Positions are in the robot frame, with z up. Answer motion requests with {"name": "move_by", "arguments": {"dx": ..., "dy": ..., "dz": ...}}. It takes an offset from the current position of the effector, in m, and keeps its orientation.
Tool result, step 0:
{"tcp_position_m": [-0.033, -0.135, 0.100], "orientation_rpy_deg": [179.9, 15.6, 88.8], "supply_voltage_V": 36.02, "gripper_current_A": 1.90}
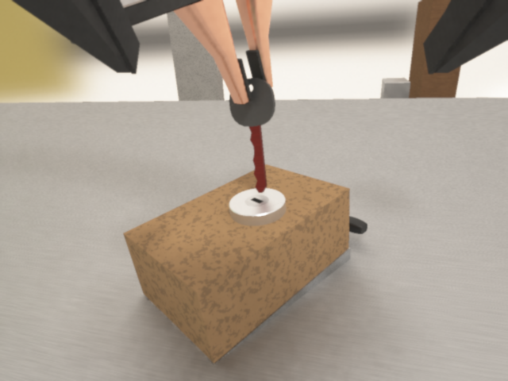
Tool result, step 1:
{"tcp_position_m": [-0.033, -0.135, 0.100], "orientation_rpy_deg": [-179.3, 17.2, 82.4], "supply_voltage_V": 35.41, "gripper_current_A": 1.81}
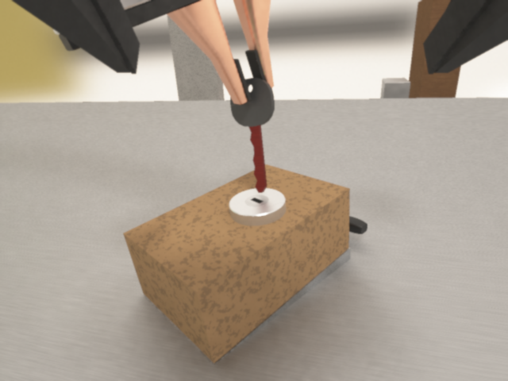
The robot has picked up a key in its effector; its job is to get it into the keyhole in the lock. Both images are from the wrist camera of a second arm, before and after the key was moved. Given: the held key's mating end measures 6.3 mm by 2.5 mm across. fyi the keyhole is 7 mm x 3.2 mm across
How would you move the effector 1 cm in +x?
{"name": "move_by", "arguments": {"dx": 0.010, "dy": 0.000, "dz": 0.000}}
